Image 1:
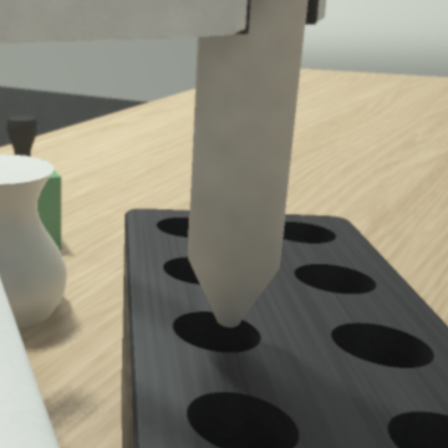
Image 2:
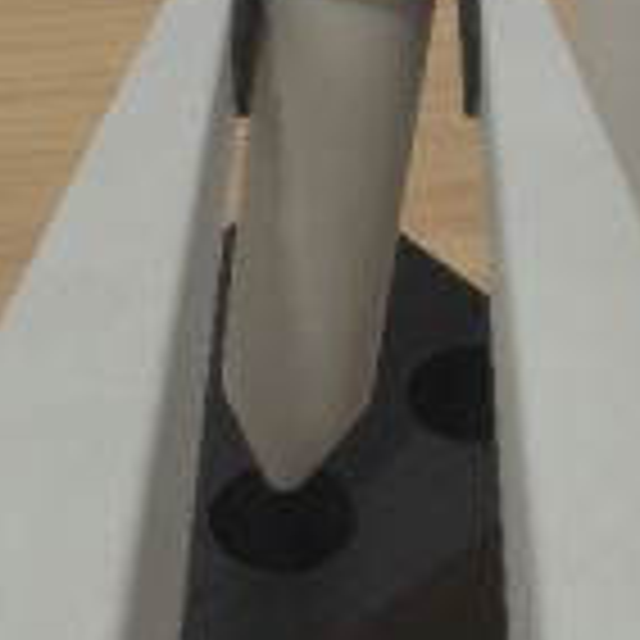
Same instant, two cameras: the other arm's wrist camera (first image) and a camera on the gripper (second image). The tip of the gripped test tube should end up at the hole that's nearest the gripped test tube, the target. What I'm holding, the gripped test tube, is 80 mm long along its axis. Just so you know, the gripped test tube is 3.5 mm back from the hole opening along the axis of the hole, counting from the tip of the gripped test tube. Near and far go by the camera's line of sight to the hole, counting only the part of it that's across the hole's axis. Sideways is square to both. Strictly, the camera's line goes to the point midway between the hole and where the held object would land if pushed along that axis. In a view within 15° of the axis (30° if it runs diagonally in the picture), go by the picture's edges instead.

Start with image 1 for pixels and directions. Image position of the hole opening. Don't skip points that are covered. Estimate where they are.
(215, 330)
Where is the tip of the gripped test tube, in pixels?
(228, 320)
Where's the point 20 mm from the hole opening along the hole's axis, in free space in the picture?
(220, 238)
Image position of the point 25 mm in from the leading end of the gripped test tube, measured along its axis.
(236, 210)
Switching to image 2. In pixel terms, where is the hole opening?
(282, 516)
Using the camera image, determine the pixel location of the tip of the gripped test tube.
(284, 478)
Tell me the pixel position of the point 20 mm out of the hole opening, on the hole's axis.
(274, 396)
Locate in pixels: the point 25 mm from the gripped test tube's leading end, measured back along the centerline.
(307, 308)
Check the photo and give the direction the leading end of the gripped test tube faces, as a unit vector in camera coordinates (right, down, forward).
[-0.13, 0.91, 0.40]
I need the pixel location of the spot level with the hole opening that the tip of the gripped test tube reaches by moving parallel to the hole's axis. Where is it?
(285, 498)
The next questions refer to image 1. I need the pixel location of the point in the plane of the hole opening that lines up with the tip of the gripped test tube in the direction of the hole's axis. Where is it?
(227, 336)
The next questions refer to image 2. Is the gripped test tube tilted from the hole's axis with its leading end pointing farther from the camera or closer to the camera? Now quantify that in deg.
5 degrees closer
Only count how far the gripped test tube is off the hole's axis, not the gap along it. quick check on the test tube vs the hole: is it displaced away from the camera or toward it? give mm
away from the camera, 3 mm
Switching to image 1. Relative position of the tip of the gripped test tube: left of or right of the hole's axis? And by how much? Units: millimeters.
2 mm right
